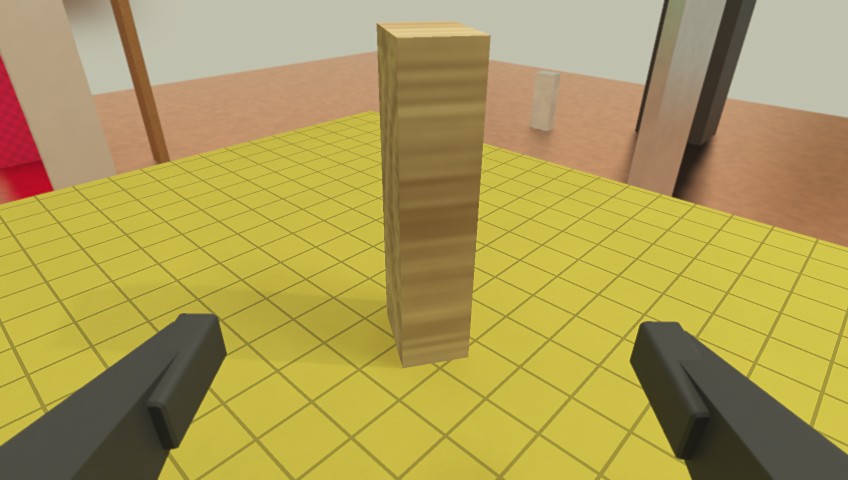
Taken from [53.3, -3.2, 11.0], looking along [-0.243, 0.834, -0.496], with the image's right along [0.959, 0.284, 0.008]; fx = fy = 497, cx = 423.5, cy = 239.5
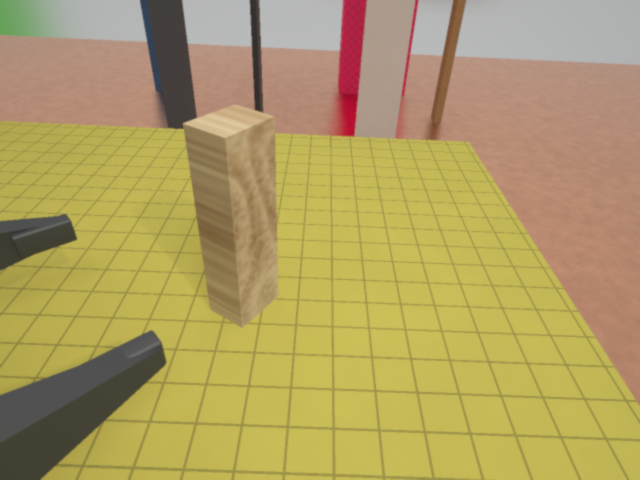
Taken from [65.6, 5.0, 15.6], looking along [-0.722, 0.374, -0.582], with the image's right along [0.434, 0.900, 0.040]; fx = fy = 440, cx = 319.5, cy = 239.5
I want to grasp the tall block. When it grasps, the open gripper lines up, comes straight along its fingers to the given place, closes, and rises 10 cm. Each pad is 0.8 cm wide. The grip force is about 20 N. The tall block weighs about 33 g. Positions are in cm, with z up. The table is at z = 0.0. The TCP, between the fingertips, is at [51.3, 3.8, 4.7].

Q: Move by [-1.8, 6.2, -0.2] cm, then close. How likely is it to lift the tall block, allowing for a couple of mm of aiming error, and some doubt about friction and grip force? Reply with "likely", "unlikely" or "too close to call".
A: likely

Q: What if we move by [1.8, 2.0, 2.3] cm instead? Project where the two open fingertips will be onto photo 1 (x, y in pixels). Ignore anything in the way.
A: [345, 192] and [751, 198]

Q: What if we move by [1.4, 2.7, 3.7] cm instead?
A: [338, 106] and [747, 111]
